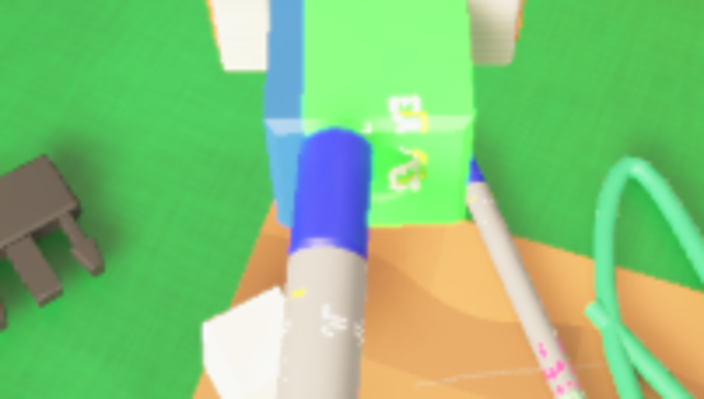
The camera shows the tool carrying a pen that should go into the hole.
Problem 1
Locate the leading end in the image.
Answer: (337, 140)
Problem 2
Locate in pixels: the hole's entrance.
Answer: (373, 174)
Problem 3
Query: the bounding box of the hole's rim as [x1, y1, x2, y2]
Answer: [325, 149, 422, 198]
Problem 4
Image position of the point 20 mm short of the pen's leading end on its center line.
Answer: (322, 325)
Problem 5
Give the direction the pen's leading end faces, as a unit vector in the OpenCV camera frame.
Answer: [0.05, -0.82, 0.57]
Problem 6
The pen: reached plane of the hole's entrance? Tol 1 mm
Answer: yes
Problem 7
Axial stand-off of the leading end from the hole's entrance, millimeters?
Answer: 0.4 mm
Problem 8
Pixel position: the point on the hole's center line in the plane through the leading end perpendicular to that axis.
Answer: (373, 177)
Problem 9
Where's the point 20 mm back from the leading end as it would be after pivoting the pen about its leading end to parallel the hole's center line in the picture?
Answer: (338, 323)
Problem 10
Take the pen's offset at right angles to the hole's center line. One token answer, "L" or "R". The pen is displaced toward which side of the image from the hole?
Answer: L
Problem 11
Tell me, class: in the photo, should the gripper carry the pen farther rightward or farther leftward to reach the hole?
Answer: It should carry it farther rightward.
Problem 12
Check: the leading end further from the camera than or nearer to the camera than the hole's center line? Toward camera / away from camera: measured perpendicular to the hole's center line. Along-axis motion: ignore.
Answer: nearer
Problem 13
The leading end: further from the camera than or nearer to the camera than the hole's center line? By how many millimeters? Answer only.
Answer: nearer, 7.5 mm
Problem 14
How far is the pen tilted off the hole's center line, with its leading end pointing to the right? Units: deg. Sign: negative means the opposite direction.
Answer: 4.0
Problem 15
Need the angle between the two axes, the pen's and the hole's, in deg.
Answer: 4.4 deg
